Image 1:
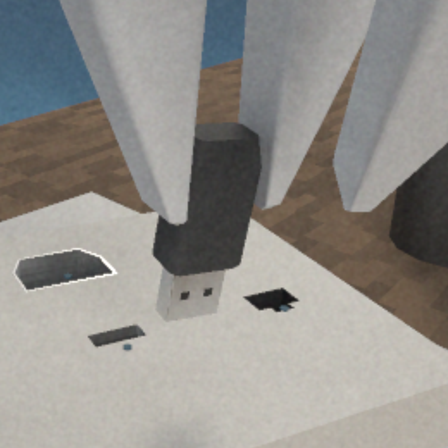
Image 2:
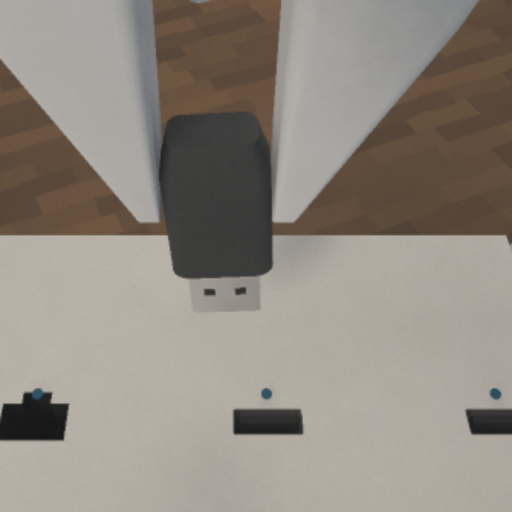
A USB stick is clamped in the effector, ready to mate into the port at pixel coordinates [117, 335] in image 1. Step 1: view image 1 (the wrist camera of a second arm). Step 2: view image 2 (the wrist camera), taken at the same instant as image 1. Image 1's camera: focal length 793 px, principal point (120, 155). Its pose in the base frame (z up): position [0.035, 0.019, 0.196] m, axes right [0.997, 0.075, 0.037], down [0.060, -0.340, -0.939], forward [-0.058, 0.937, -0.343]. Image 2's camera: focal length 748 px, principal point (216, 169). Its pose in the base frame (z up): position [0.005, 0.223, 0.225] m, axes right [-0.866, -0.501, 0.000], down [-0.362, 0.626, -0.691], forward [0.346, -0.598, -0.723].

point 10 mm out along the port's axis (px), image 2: (270, 394)
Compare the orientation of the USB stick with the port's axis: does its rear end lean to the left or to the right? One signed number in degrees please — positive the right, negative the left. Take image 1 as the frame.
6
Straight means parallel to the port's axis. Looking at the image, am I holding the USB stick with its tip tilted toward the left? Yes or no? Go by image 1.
Yes
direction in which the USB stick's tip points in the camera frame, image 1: [-0.13, 0.91, 0.39]
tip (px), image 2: (226, 302)
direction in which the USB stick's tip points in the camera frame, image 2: [0.06, 0.75, 0.66]
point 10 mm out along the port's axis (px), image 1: (118, 295)
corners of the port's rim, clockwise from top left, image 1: (86, 335), (137, 324), (146, 335), (95, 347)
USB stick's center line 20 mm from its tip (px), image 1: (203, 224)
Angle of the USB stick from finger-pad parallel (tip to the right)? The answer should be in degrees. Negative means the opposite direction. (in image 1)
-4
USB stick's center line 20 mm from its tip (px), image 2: (220, 223)
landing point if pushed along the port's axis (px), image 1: (181, 368)
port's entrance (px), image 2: (267, 421)
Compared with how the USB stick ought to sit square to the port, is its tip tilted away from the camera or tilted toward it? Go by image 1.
Away from the camera
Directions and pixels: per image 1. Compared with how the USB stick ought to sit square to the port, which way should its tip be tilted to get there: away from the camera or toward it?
Toward it
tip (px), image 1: (186, 311)
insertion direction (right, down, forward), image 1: [-0.04, 0.94, 0.34]
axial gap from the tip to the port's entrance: 13.2 mm
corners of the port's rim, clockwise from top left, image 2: (232, 409), (301, 409), (303, 434), (233, 434)
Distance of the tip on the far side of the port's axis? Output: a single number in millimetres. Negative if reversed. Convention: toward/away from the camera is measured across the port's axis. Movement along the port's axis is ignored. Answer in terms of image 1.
-10.3
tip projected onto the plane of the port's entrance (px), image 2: (226, 341)
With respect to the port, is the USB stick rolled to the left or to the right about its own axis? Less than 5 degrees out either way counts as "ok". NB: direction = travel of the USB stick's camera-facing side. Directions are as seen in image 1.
ok
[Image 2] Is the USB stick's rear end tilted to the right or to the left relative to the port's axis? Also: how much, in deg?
left, 4 degrees
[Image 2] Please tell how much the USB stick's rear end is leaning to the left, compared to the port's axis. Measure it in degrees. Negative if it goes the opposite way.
4
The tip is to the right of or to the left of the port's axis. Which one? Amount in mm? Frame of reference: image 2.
left, 8.4 mm
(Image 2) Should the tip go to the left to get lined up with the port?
no
